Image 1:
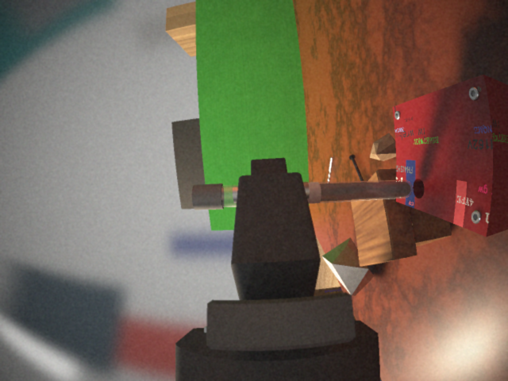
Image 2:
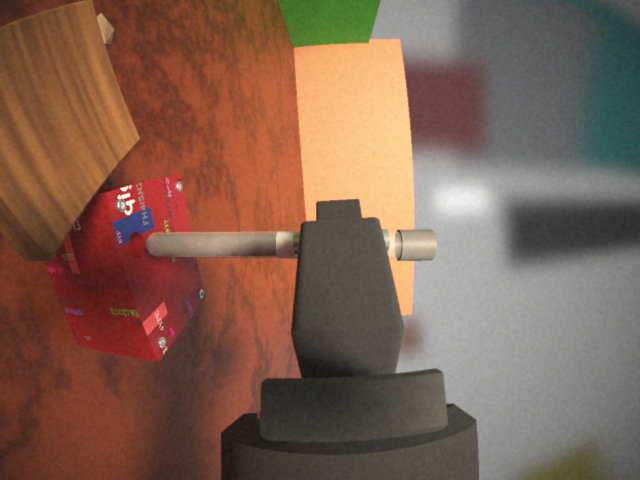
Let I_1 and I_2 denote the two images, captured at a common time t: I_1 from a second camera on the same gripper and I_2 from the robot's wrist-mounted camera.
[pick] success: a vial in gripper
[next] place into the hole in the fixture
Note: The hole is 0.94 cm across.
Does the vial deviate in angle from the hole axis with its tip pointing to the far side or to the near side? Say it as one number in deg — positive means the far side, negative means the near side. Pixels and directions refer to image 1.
+4
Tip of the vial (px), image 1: (410,188)
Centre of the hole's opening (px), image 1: (418,188)
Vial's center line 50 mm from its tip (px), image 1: (309,193)
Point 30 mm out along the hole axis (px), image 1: (363,192)
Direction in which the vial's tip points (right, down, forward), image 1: [1.00, -0.04, 0.02]
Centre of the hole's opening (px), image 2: (136,245)
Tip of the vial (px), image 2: (147,244)
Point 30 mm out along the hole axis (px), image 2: (209,240)
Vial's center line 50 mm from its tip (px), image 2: (289,245)
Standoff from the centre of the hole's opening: 4.9 mm
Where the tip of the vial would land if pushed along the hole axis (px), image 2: (137,244)
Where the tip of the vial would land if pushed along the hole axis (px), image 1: (418,188)
